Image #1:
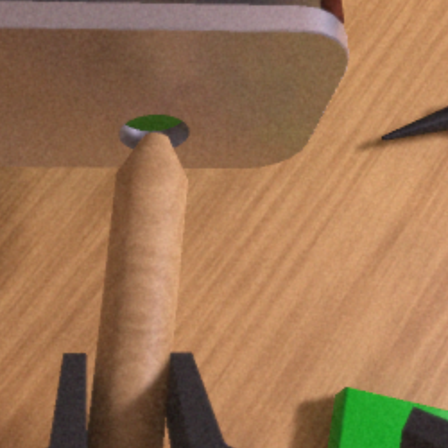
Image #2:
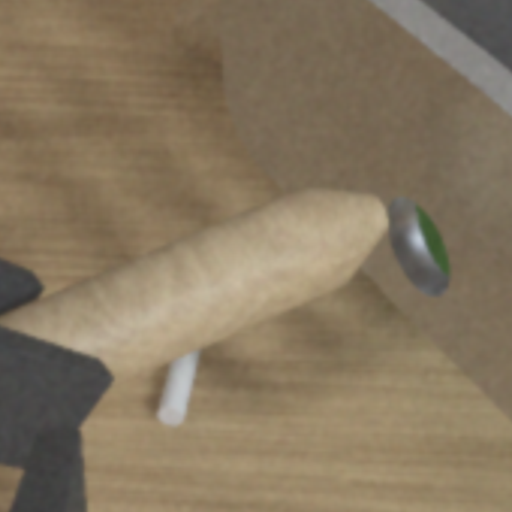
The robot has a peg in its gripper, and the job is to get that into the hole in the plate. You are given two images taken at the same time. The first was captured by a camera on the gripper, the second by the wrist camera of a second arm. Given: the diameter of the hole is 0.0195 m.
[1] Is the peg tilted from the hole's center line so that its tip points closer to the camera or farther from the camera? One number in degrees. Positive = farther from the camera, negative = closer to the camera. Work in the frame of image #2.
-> -9

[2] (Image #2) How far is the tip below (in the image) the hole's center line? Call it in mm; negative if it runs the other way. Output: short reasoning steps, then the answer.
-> Tip at [379, 212], hole at [417, 247]
Gap along the axis ≈ 8.4 mm
Pushed straight in, it lands at [418, 195]
Its miss has a component of 47.6 px up in the image
Scale that way ≈ 5.59 px/mm
Offset = 47.6 / 5.59 = 8.5 mm
So: -8.5

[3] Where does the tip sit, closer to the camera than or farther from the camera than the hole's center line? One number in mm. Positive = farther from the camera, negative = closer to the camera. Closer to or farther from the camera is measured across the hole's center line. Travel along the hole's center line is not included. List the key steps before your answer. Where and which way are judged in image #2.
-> Image #2: tip at [379, 212], hole at [417, 247]
Image #1: tip at [155, 138], hole at [154, 134]
Let g be the gap along the axis, d the offset away from image #2's camera, and s the offset downward in image #2
s ≈ -8.5 mm
In image #2 it looks 3.5 mm out along the axis: 0.88 g + 0.47 d + 0.01 s = 3.5
In image #1 it looks 0.4 mm across the axis (right is positive): -0.74 d + 0.67 s = 0.4
Solving: g = 8.5 mm, d = -8.2 mm
So: -8.2

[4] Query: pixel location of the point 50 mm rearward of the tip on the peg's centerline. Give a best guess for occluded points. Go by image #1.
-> [136, 327]

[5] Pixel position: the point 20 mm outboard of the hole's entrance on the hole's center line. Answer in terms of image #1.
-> [156, 199]

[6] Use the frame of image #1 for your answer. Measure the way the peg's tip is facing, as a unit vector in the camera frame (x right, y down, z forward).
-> [0.10, -0.97, 0.20]

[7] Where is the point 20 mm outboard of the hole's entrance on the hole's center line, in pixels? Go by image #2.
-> [326, 289]

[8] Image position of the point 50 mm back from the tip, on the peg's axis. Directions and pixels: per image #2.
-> [117, 325]

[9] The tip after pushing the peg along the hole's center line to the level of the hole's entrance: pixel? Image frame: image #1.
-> [154, 110]

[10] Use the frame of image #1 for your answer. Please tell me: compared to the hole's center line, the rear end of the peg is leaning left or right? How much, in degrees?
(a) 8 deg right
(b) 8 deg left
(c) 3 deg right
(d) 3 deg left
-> b

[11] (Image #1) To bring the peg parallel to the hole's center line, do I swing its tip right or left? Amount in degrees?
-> left, 8 deg
